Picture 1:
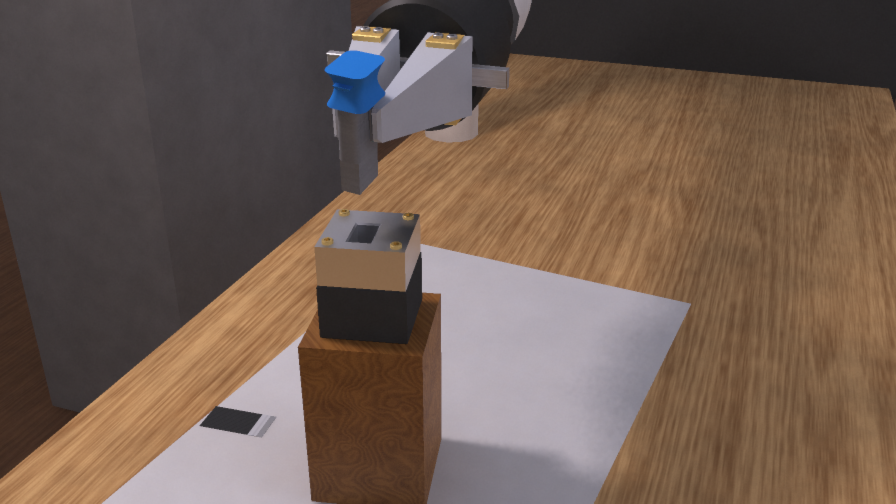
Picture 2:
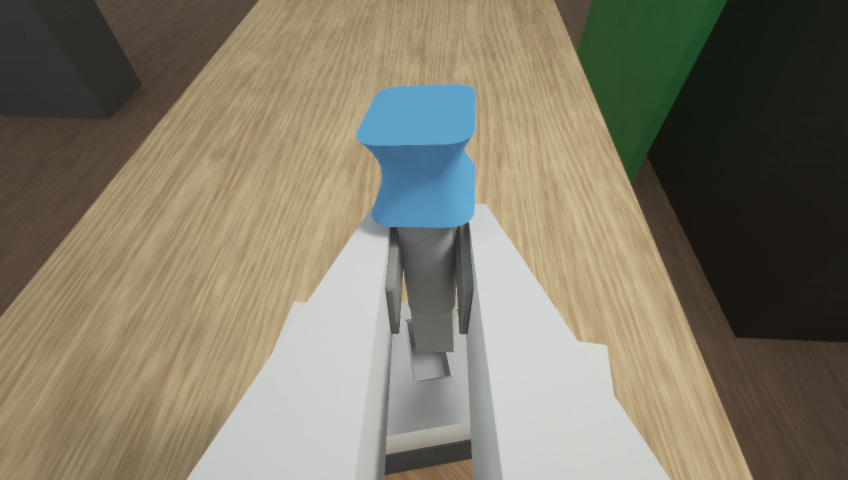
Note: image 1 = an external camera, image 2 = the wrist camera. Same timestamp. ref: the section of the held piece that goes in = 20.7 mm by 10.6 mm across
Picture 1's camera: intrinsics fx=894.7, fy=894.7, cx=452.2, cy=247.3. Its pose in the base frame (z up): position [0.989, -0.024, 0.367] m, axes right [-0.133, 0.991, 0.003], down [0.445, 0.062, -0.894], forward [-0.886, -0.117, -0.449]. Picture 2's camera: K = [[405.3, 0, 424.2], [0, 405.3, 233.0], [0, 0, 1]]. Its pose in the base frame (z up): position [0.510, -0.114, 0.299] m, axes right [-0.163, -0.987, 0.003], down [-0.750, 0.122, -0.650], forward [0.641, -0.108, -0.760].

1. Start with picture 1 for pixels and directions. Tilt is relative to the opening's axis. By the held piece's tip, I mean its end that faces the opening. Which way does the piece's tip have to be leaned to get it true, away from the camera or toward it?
Toward
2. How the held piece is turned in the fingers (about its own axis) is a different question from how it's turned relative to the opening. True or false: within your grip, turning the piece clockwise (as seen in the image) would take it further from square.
True
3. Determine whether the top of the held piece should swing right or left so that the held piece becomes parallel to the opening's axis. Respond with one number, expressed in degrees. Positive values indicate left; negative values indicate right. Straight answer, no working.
0
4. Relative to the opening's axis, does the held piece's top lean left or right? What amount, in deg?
0°
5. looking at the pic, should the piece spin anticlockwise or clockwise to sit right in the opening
anticlockwise
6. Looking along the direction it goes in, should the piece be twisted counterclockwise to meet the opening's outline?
Yes.
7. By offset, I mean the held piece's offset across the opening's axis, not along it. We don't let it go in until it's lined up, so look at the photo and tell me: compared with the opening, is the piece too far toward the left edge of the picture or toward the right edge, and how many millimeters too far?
Toward the left edge, 0.7 mm
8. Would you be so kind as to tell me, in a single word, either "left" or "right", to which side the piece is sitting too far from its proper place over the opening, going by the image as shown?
left
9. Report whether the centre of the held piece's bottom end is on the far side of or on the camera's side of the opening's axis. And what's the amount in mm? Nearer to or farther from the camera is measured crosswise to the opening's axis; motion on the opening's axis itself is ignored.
5.3 mm to the far side
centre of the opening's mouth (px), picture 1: (363, 232)
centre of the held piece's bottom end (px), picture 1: (360, 183)
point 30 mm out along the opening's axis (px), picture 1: (361, 180)
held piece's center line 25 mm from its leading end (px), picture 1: (358, 141)
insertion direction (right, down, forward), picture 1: [0.00, 0.89, 0.45]
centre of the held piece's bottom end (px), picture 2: (437, 323)
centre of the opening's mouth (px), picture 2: (428, 346)
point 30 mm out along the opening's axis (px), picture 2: (428, 303)
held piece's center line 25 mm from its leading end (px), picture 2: (433, 264)
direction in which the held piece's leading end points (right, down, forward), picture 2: [0.07, 0.76, 0.64]
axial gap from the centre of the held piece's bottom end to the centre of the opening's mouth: 26.0 mm
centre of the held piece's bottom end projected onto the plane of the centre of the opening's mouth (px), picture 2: (435, 359)
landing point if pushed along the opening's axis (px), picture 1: (362, 228)
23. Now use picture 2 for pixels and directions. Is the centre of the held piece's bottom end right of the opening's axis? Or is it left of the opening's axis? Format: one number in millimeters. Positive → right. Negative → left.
3.0
